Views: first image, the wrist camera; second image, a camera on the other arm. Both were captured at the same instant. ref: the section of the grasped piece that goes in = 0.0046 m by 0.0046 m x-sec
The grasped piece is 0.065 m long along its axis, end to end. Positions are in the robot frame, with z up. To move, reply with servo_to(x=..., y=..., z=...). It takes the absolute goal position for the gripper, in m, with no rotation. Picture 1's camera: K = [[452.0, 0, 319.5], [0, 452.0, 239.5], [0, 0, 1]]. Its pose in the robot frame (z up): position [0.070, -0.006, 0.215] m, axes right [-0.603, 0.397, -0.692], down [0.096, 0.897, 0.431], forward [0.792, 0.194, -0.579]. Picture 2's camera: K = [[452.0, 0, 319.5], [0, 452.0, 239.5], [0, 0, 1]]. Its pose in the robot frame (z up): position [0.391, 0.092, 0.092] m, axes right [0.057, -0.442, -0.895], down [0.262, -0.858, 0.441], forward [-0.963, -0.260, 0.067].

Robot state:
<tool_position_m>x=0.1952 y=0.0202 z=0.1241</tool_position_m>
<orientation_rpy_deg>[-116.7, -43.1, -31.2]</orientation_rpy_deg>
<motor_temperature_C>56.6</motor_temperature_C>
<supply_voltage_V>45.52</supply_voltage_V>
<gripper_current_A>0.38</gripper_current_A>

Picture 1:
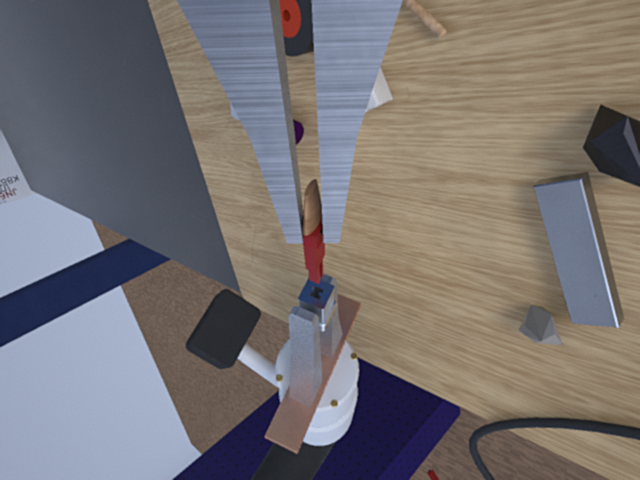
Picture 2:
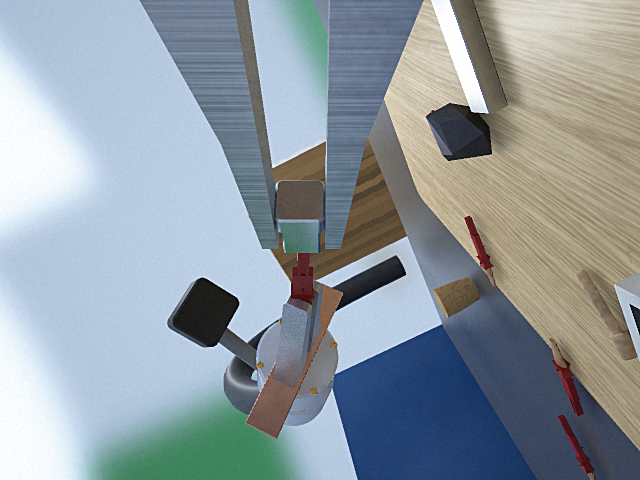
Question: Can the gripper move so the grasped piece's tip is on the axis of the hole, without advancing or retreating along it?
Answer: servo_to(x=0.1954, y=0.0200, z=0.1241)
